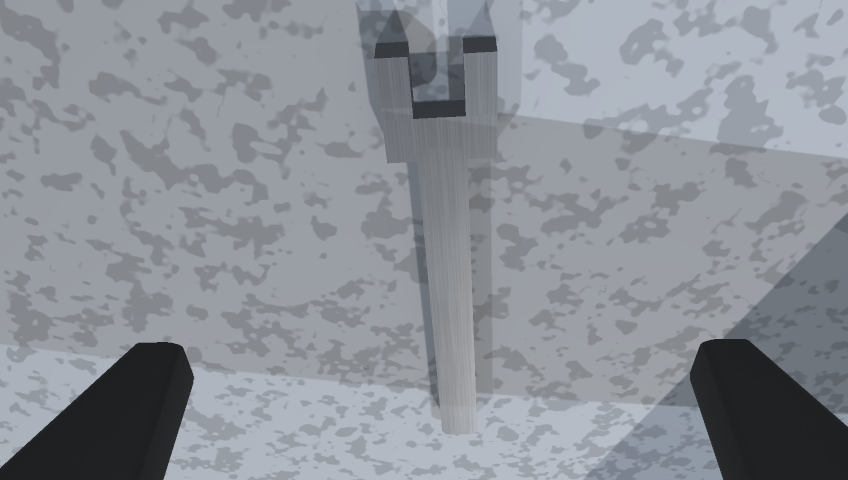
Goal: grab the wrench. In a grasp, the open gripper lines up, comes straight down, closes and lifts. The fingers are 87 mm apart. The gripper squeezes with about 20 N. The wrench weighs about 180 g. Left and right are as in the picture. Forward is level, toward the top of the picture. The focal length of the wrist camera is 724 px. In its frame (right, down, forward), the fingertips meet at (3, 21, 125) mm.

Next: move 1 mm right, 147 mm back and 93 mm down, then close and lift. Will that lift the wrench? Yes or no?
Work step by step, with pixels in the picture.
Open fingertips: (327, 407) and (542, 406)
Their height above the table: 5 mm
Way in: clear.
The fingers overlap it by 3 mm from their tips.
Width at the pads: 13 mm
Once gripped, the pads press on it head-on.
Weight: about 180 g
Center of mass: (449, 263), 79 mm horizontally from the middle of where it's gripped
The pads can hold that.
Answer: Yes

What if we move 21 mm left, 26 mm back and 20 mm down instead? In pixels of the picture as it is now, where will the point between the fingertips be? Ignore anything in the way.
(341, 359)

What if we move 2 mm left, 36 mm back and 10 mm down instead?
(425, 427)

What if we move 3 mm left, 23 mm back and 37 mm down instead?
(425, 295)

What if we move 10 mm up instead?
(440, 410)

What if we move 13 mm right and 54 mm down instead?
(494, 172)

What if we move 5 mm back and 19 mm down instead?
(438, 302)
